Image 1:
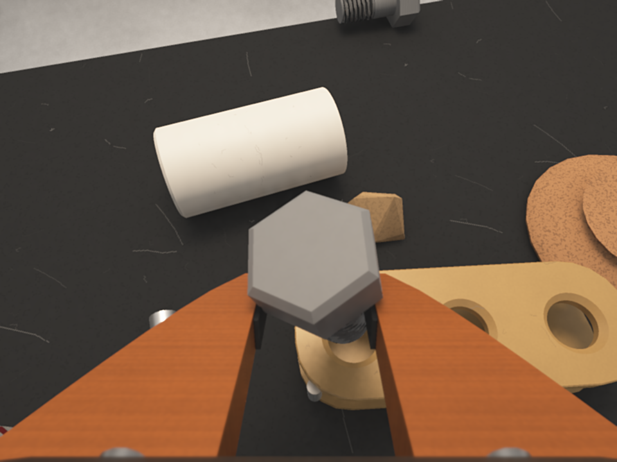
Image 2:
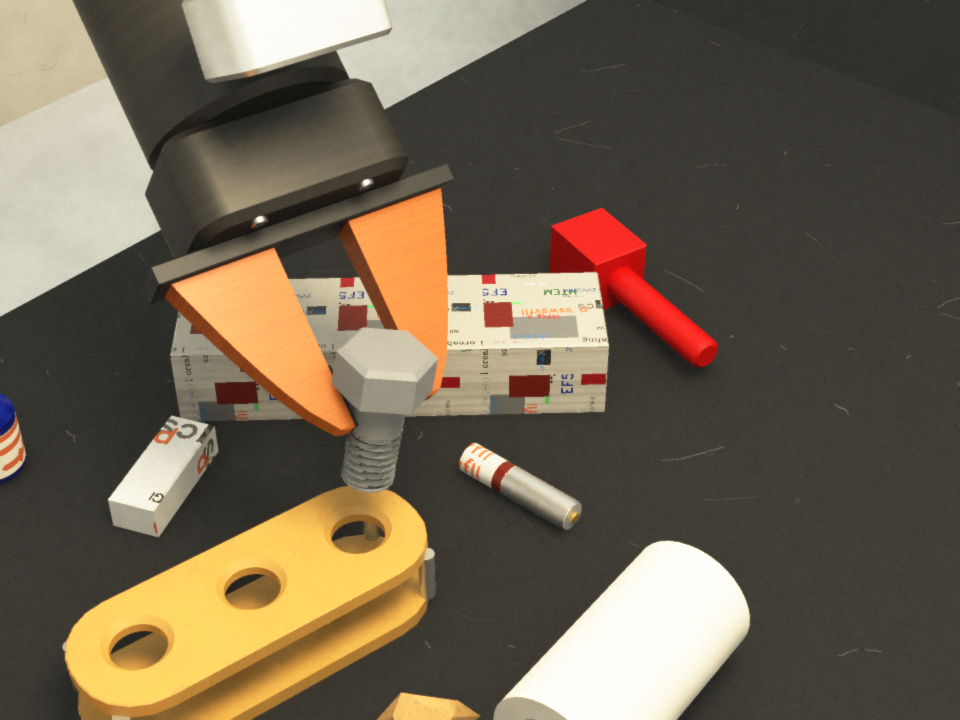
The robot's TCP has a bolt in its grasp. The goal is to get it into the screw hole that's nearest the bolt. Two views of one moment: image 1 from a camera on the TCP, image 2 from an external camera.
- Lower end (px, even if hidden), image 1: [343, 316]
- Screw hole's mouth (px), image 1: [353, 335]
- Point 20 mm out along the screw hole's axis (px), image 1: [358, 316]
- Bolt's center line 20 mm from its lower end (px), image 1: [330, 292]
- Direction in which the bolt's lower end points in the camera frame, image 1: [0.21, 0.46, 0.86]
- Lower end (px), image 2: [367, 477]
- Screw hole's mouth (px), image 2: [357, 529]
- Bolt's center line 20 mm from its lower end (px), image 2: [376, 422]
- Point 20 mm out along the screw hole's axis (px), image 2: [354, 480]
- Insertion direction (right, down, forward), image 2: [0.00, 0.77, 0.63]
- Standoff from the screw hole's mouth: 19.2 mm
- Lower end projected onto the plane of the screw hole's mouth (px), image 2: [370, 523]
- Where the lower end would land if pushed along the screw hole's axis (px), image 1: [339, 335]
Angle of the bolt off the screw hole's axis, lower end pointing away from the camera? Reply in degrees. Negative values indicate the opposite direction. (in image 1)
4
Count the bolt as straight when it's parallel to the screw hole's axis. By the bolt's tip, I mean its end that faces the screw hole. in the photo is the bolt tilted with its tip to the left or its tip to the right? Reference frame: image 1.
right
